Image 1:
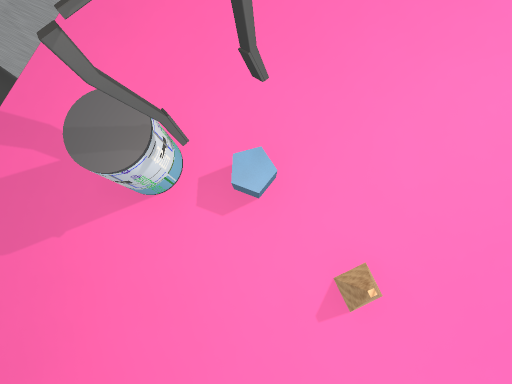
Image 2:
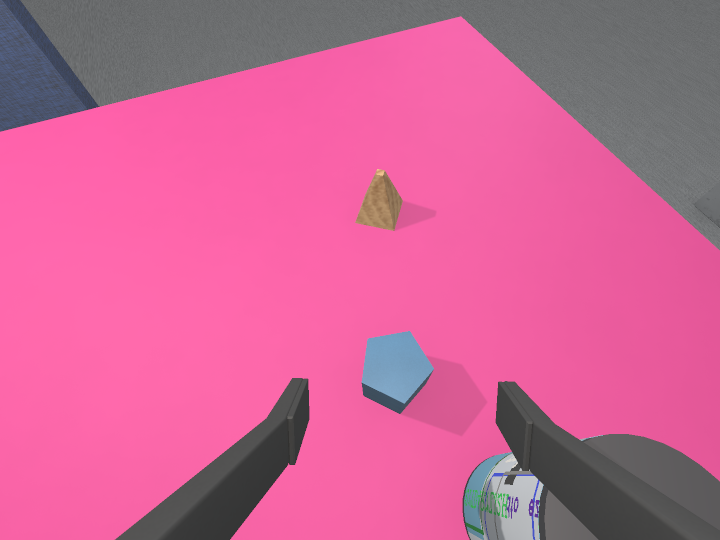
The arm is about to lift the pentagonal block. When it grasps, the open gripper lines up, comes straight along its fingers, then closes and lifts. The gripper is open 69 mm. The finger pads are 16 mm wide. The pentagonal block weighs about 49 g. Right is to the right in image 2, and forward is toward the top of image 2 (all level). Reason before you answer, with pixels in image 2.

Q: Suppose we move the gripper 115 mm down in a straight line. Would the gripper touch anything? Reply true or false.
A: Path of the gripper's tip: (401, 400) to (390, 433)
Height above the table: 123 mm to 8 mm
After 24 mm, a finger hits the can at (546, 498).
Answer: true
